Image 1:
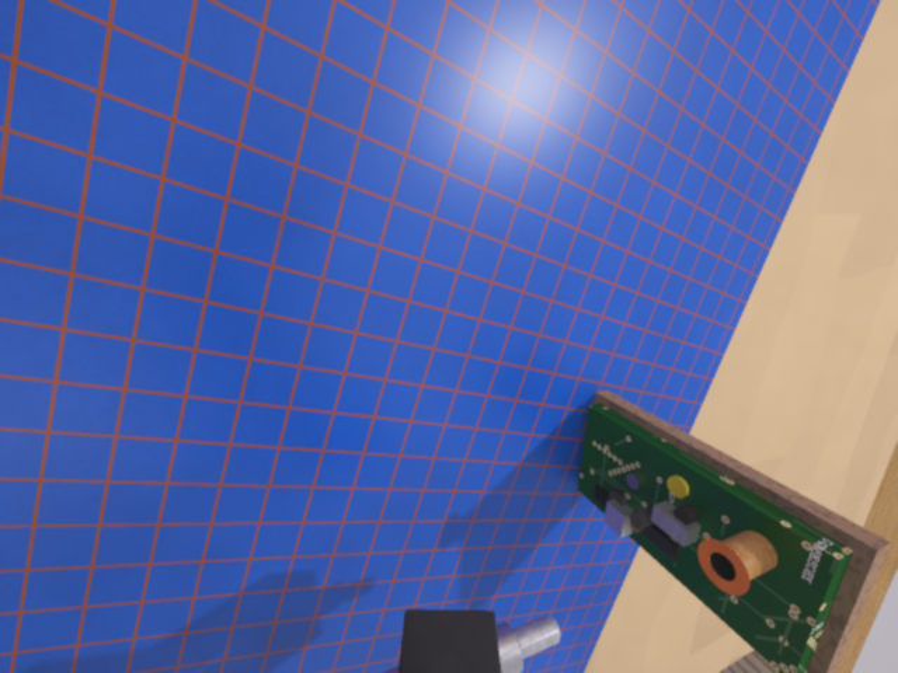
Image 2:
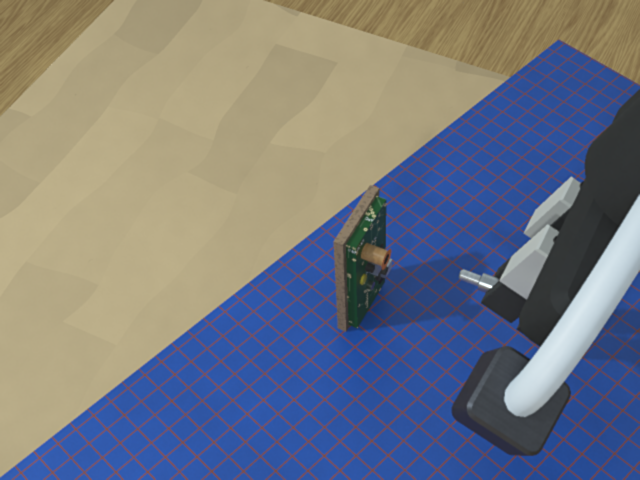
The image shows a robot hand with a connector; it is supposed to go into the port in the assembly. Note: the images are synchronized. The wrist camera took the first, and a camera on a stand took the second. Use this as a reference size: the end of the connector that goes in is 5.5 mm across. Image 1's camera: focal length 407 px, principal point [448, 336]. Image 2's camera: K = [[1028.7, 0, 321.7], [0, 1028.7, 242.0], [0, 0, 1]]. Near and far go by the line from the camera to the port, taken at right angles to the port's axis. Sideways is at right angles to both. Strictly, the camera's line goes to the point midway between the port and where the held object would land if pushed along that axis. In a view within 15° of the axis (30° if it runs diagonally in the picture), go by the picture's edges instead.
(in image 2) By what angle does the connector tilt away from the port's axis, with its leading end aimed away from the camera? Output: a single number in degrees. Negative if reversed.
-3
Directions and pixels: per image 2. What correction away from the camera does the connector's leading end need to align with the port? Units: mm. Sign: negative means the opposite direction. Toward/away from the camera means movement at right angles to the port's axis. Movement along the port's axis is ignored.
-19.7
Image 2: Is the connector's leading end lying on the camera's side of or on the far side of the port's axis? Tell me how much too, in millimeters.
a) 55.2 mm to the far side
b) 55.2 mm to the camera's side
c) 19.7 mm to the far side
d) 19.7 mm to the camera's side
c
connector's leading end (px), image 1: [555, 627]
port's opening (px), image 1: [722, 566]
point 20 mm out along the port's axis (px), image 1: [656, 598]
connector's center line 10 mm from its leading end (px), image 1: [516, 644]
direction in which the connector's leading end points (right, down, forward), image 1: [0.93, -0.13, 0.34]
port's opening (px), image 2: [386, 259]
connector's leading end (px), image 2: [460, 273]
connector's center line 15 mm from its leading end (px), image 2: [488, 284]
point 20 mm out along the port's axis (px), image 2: [423, 273]
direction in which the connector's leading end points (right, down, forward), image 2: [-0.90, -0.34, 0.26]
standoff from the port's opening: 33.0 mm
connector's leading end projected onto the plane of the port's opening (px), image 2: [400, 251]
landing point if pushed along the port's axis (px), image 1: [660, 578]
